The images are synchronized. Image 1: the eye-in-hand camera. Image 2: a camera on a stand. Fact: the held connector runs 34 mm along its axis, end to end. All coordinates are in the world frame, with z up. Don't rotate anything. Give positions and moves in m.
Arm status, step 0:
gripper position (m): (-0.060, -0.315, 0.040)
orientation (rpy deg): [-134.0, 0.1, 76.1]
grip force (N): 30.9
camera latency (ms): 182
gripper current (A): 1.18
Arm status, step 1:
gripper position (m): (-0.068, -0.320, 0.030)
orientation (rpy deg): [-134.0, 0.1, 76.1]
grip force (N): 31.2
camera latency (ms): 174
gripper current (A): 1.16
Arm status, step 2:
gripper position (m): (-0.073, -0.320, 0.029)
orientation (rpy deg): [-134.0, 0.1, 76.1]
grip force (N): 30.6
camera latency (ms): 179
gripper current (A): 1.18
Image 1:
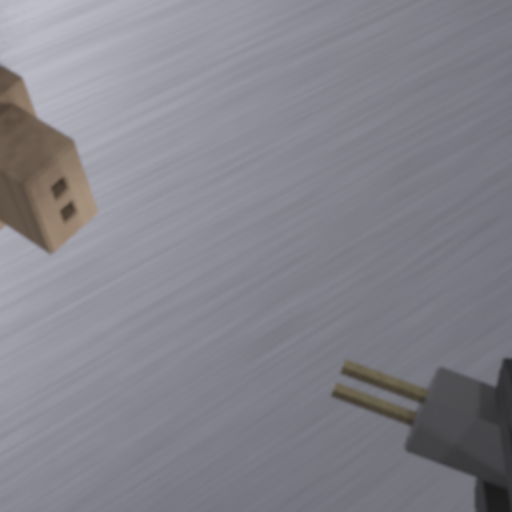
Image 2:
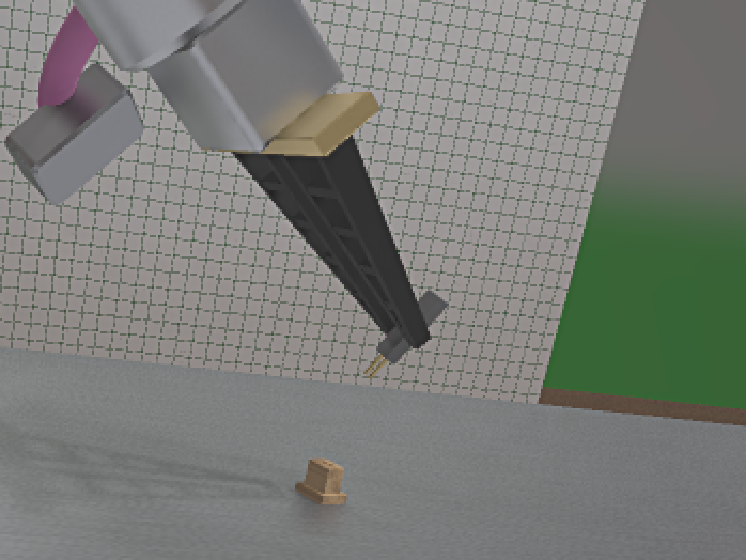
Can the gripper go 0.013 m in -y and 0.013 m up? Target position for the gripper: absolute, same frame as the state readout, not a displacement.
(-0.073, -0.333, 0.042)

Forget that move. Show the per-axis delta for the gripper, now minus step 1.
(-0.005, 0.000, -0.001)

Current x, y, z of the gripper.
(-0.073, -0.320, 0.029)
